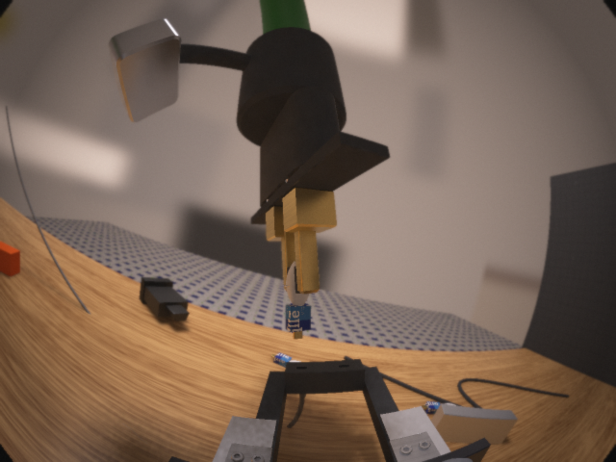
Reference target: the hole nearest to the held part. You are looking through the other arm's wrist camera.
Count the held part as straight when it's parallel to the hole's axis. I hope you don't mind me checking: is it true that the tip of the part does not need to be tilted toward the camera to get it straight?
Yes
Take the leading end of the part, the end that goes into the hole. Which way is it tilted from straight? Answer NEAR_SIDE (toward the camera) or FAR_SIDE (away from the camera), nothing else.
NEAR_SIDE
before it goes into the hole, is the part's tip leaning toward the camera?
yes
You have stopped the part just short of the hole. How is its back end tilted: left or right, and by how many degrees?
Right, 2.8°
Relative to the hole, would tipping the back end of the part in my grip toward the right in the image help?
No
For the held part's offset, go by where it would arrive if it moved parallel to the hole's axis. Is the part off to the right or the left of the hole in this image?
The left
